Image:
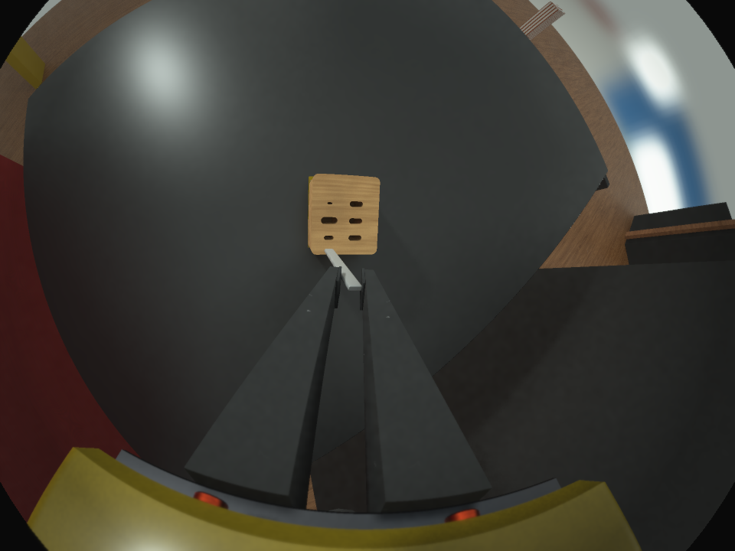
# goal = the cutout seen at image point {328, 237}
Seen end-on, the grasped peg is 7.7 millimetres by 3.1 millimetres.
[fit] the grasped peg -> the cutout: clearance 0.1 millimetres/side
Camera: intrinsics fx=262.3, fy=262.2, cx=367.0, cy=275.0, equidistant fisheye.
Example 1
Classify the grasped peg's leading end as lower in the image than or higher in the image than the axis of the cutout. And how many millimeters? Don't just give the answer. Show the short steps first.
Tip at [329, 250], cutout at [328, 237]
Gap along the axis ≈ 7.3 mm
Pushed straight in, it lands at [327, 249]
Its miss has a component of 11.3 px toward the bottom of the picture
Scale that way ≈ 1.21 px/mm
Offset = 11.3 / 1.21 = 9.3 mm
=> 9.3 mm lower
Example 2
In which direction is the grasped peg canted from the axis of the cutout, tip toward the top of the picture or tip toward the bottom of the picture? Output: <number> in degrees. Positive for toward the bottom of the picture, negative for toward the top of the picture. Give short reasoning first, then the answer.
Tip at [329, 250]
50 mm back along its center line: [341, 268]
If it were straight, that would be at [340, 262]
The difference has a component of 6.3 px toward the bottom of the picture
At about 1.6 px/mm, that's 6.3 / 1.6 = 3.9 mm
Its rear end leans asin(3.9 / 50) = 4° that way, so its tip points toward the top of the picture
=> -4
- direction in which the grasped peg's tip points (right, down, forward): [-0.29, -0.31, 0.90]
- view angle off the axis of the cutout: 10 degrees
